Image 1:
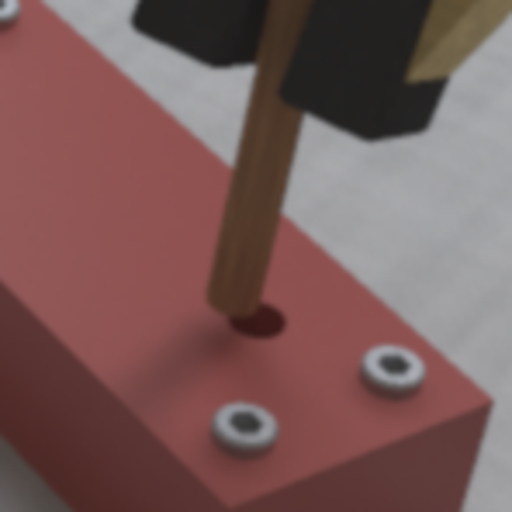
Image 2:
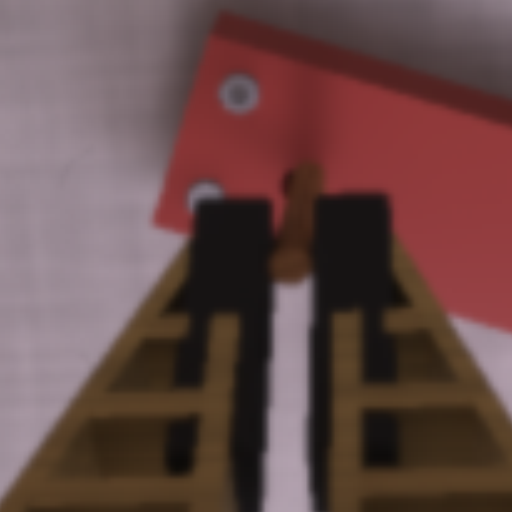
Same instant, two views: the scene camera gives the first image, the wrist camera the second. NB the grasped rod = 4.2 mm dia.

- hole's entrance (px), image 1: x=256, y=319
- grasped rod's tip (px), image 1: x=232, y=298
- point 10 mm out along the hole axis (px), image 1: x=279, y=215
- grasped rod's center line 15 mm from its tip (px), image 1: x=268, y=141
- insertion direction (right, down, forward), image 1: [-0.05, 0.73, 0.69]
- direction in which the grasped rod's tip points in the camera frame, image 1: [-0.06, 0.71, 0.71]
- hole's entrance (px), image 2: x=298, y=186
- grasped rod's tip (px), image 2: x=309, y=177
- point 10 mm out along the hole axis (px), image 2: x=294, y=215
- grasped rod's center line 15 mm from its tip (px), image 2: x=300, y=220
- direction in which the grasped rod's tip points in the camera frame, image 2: [0.01, -0.15, 0.99]
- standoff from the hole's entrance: 2.4 mm
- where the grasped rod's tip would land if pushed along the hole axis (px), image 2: x=310, y=171
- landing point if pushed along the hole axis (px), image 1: x=227, y=323
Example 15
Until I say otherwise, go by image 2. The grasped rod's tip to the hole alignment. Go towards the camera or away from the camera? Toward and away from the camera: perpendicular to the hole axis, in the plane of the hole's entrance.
away
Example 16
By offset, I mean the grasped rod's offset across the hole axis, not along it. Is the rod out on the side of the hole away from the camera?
No
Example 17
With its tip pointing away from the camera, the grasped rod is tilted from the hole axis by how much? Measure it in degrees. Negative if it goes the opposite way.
1
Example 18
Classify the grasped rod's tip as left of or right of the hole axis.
right
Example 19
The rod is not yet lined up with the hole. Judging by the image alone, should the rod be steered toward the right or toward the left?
Toward the left
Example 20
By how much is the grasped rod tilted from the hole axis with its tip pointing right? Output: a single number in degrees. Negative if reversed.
2
